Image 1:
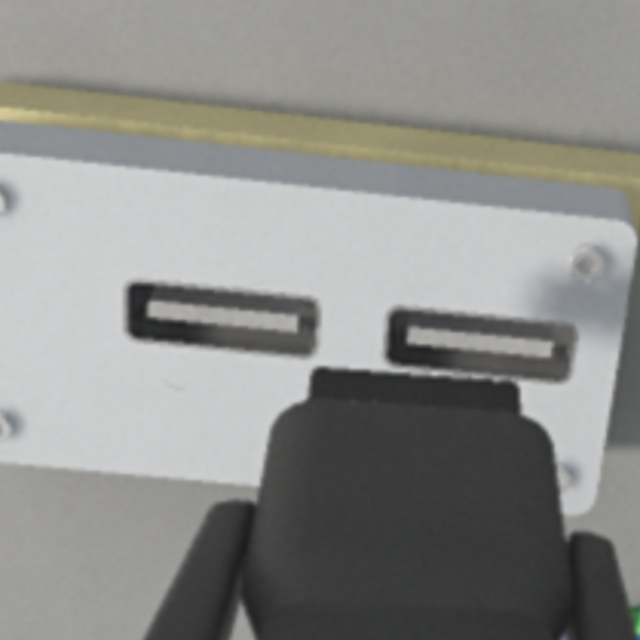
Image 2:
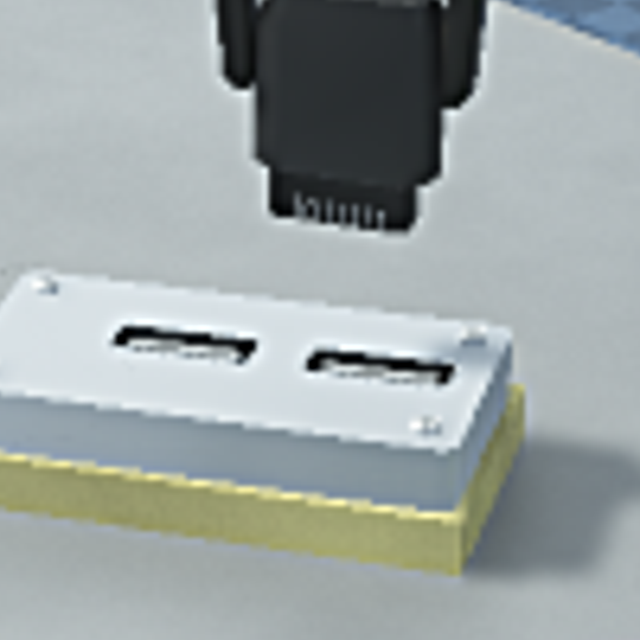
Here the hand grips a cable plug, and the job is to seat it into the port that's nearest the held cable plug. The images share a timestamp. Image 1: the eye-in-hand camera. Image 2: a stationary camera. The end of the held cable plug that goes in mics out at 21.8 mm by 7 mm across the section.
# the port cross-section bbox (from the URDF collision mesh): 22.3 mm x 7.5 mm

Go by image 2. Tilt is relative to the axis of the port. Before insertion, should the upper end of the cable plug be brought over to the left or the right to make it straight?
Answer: left

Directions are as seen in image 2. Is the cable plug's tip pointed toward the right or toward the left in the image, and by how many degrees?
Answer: Toward the left, 2.1°

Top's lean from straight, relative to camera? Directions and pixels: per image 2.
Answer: 3.4° toward the camera.

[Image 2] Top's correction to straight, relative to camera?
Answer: 3.4° away from the camera.

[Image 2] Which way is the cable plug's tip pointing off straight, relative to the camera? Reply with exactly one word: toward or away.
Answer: away

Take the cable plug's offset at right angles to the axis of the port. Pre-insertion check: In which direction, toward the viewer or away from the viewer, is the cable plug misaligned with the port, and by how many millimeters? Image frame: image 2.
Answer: Away from the viewer, 5.8 mm

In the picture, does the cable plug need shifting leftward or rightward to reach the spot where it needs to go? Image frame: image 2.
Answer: It needs shifting rightward.

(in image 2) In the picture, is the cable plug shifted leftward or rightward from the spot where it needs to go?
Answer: It's shifted leftward.
